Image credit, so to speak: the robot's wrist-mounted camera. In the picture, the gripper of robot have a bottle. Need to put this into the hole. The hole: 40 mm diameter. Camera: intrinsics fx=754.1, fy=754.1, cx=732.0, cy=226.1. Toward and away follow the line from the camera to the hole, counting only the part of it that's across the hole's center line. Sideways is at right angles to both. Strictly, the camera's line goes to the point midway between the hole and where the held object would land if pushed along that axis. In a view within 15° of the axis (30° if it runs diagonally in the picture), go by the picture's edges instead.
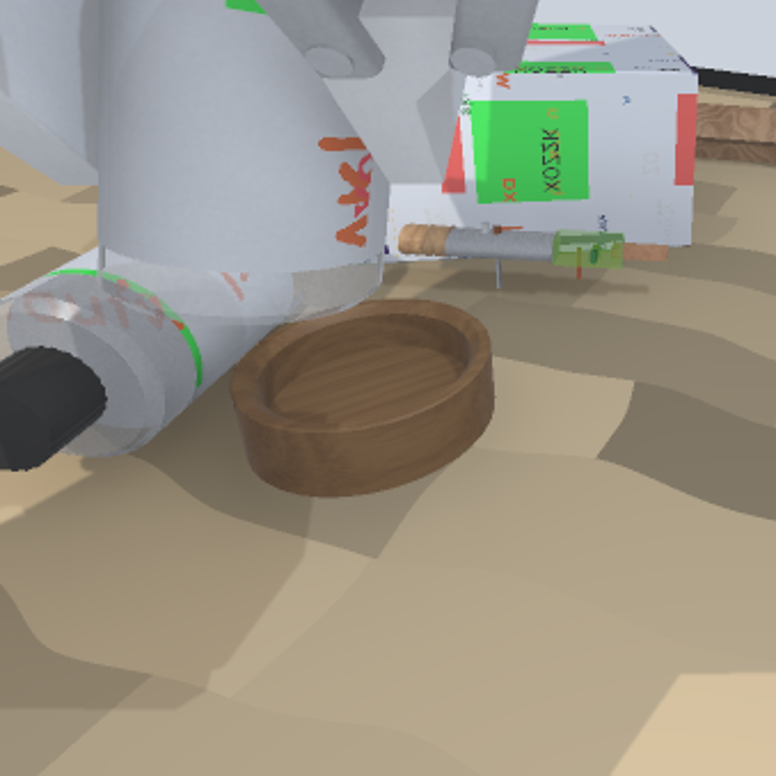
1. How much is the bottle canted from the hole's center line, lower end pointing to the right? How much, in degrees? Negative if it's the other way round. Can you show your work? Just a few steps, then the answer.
Lower end at (251, 287)
30 mm back along its center line: (261, 87)
If it were straight, that would be at (208, 90)
The difference has a component of 52.2 px to the right
At about 8.57 px/mm, that's 52.2 / 8.57 = 6.1 mm
Its back end leans asin(6.1 / 30) = 12° that way, so its lower end points to the left
Final answer: -12
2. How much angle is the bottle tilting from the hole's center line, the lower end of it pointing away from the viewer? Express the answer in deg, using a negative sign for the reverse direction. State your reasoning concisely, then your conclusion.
If it were straight, the bottle would be seen about 64° from end-on
It's seen about 71° from end-on
Its back end leans 71 - 64 = 7° away from the viewer, so its lower end points toward the viewer
Final answer: -7
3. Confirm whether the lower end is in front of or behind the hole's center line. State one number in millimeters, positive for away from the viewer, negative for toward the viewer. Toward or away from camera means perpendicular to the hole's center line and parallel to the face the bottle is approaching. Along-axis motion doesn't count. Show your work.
Lower end at (251, 287), hole at (367, 354)
Gap along the axis ≈ 33.2 mm
Pushed straight in, it lands at (289, 462)
Its miss has a component of 84.9 px toward the viewer
Scale that way ≈ 3.02 px/mm
Offset = 84.9 / 3.02 = 28.1 mm
Final answer: -28.1
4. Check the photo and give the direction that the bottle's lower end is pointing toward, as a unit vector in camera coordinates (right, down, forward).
[-0.17, 0.97, 0.19]
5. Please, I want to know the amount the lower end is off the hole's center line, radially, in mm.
32.1 mm
